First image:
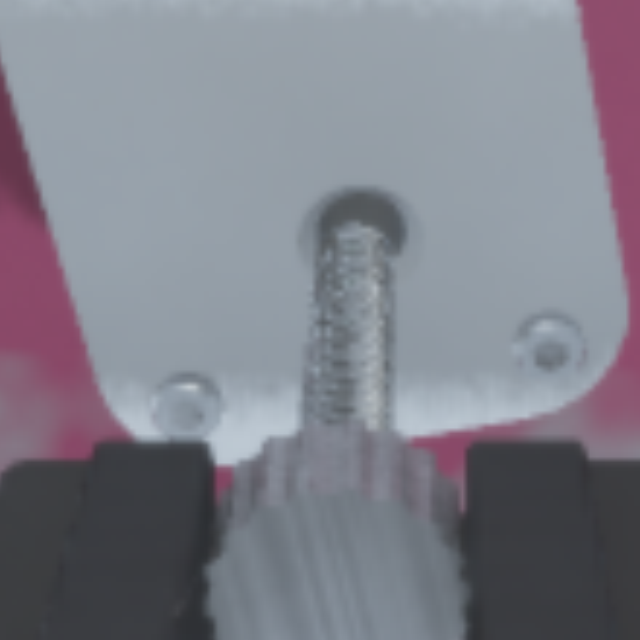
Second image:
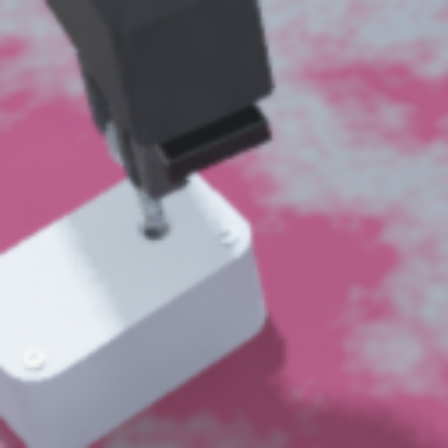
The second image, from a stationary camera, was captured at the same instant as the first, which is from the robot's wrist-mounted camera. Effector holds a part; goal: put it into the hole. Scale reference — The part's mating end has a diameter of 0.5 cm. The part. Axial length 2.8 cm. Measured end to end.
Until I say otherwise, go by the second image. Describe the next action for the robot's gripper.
It's lined up and straight, so guide it straight in.
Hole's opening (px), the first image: [361, 241]
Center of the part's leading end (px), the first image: [354, 257]
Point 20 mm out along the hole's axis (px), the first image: [350, 450]
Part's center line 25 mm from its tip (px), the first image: [339, 547]
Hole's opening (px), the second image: [156, 226]
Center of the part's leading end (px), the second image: [155, 222]
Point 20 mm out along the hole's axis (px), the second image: [141, 163]
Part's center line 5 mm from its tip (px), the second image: [151, 206]
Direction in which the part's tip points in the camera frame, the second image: [0.05, 0.73, 0.68]
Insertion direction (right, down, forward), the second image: [0.05, 0.73, 0.69]
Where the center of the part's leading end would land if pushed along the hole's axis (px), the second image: [156, 228]
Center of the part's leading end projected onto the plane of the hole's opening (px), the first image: [355, 240]
